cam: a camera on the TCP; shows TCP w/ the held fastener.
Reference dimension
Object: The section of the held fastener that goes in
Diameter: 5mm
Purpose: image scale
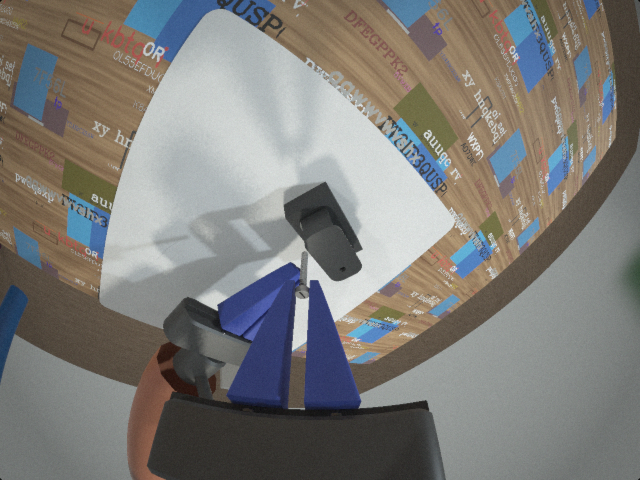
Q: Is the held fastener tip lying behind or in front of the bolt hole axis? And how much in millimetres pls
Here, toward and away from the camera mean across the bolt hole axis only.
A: 32.4 mm in front
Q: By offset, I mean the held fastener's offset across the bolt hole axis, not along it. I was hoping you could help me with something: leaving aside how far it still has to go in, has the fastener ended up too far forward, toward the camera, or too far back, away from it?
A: forward
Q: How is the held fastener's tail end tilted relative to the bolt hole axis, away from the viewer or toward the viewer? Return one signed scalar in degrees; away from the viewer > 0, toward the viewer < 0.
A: -5
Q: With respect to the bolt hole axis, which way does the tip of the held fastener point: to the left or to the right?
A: Right
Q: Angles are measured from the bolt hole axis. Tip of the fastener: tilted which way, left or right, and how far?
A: 11° to the right
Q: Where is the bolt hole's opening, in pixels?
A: (342, 269)
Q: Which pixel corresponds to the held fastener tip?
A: (305, 253)
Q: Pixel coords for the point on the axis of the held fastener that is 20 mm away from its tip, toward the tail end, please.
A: (303, 273)
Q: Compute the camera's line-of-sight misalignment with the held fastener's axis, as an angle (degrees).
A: 42
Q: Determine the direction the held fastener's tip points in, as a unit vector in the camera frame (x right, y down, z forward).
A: [0.00, -0.63, 0.78]
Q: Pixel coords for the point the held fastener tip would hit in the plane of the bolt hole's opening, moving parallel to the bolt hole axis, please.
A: (304, 251)
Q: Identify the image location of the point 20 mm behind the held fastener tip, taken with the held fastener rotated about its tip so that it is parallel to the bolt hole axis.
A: (309, 273)
